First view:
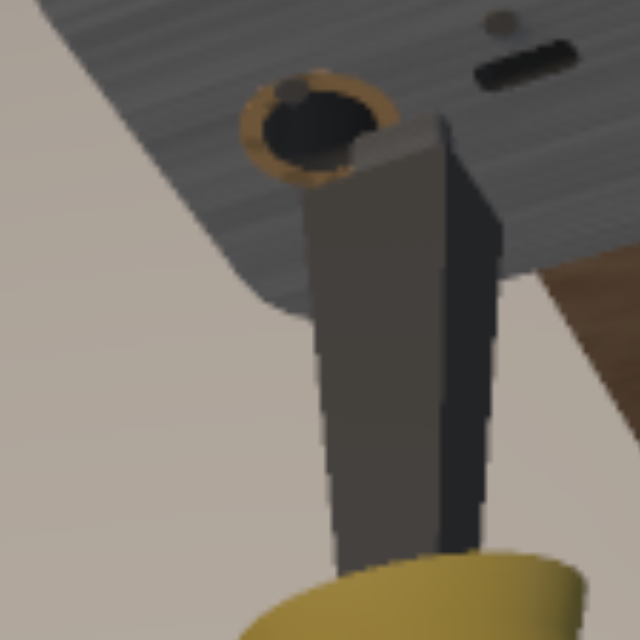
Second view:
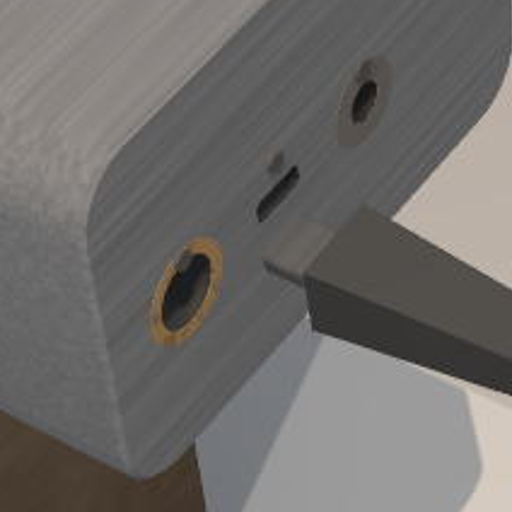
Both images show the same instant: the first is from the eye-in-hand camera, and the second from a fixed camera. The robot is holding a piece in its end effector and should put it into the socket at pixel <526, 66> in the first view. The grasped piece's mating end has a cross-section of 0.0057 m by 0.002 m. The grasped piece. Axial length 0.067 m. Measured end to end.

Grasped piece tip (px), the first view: (401, 134)
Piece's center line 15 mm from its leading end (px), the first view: (404, 350)
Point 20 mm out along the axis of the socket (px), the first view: (549, 343)
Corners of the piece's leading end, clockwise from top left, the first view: (348, 139), (440, 106), (455, 129), (364, 161)
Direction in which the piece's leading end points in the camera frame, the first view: [0.00, -0.62, 0.78]
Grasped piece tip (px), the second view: (282, 241)
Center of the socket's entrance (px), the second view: (277, 194)
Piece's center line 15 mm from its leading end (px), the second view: (433, 310)
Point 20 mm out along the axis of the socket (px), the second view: (474, 281)
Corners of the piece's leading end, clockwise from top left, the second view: (300, 211), (303, 227), (264, 272), (261, 256)
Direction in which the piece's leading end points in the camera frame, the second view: [-0.82, -0.35, 0.46]
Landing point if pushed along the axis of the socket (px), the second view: (228, 217)
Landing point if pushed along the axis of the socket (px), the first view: (400, 65)
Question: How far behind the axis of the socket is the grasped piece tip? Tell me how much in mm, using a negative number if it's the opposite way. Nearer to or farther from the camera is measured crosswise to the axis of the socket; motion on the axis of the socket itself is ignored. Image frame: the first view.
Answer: -1
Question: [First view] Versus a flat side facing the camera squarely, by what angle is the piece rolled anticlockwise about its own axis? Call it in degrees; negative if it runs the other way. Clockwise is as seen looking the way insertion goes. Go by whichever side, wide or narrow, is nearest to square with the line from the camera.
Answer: 25
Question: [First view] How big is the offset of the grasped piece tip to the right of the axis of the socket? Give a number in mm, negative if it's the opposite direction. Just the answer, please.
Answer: -7
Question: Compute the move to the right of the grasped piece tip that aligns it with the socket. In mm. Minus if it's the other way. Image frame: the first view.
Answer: 7
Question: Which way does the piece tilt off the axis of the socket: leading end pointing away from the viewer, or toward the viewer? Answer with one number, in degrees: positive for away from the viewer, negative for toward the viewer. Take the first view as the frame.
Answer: 0
